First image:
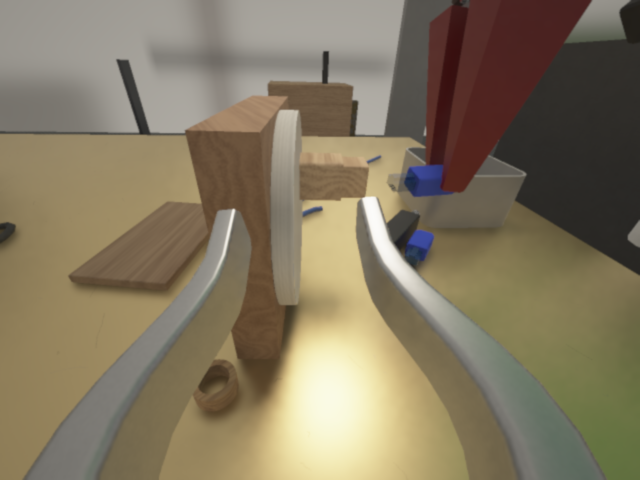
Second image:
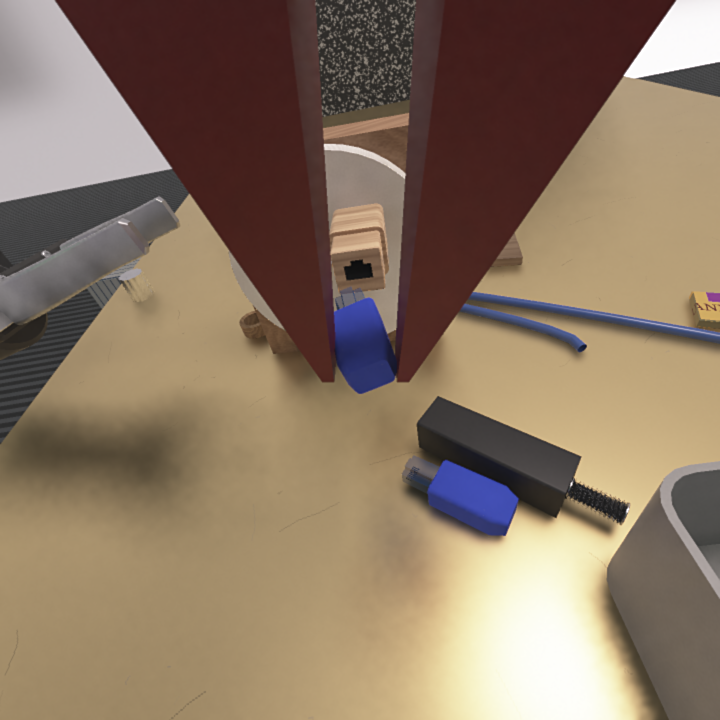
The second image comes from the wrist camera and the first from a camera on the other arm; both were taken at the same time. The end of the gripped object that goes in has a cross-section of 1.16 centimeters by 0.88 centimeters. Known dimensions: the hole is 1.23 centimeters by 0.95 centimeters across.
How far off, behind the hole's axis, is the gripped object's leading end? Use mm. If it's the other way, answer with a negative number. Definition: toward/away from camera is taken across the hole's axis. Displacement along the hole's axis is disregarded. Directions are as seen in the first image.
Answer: -2
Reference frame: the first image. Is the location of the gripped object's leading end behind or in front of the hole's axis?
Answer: In front
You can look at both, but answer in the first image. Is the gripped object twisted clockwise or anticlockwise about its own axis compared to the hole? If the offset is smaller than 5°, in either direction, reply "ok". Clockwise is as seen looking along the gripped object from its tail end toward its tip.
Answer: Anticlockwise
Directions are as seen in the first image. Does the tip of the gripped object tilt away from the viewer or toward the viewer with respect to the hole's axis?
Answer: Toward
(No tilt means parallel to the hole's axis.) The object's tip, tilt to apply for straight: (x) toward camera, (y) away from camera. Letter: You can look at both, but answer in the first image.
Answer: y
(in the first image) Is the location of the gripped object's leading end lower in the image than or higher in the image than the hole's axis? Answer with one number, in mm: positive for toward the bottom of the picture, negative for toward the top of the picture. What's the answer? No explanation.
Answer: 3
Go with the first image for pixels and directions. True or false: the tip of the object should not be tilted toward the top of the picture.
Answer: False
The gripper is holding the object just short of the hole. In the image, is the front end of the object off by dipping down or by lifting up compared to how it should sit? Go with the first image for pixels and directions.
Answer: down
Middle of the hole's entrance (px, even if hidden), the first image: (364, 177)
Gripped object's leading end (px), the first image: (390, 183)
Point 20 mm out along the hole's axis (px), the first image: (394, 178)
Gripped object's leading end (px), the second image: (350, 298)
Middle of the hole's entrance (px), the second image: (358, 271)
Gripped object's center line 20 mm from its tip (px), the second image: (357, 326)
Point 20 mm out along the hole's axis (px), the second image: (357, 297)
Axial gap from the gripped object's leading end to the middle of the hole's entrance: 17 mm
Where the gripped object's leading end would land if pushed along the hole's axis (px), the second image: (352, 277)
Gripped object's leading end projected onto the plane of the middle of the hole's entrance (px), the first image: (365, 182)
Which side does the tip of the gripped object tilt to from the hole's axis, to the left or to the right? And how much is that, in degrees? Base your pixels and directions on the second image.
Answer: 10° left
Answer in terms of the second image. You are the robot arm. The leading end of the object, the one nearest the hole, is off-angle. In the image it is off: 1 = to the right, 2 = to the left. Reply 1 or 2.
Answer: 2
